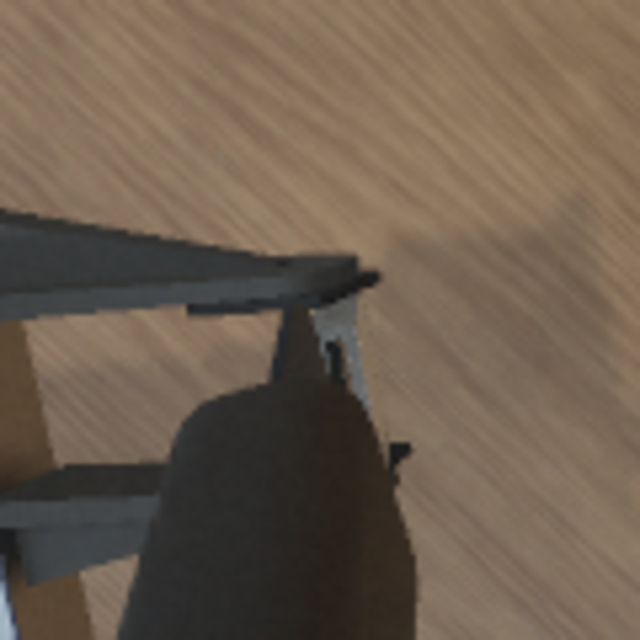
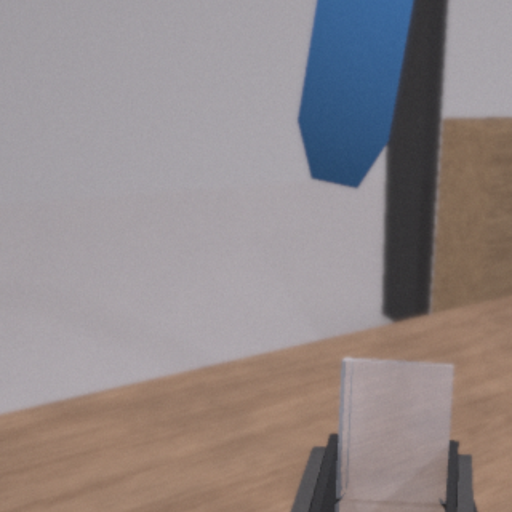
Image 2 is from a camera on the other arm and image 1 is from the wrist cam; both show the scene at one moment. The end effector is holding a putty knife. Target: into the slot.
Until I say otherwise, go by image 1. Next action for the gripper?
Swing the putty knife's rear end 8° toward the top of the picture, pivoting on its tip. Turn it 6° clockwise, as seen from its rear end. Move the putty knife 1.4 mm to the right and 11.4 mm toward the bottom of the picture. Then slide it straight in.
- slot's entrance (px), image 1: (348, 414)
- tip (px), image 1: (319, 350)
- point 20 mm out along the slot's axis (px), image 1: (341, 461)
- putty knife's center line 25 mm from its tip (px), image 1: (304, 455)
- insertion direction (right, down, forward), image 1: [-0.03, -0.28, 0.96]
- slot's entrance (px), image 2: (398, 362)
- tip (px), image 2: (334, 183)
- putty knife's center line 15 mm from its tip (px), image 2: (351, 85)
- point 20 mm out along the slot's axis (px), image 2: (405, 235)
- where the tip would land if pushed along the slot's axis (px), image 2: (327, 357)
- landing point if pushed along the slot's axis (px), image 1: (330, 298)
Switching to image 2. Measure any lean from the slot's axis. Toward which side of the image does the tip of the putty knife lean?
Left
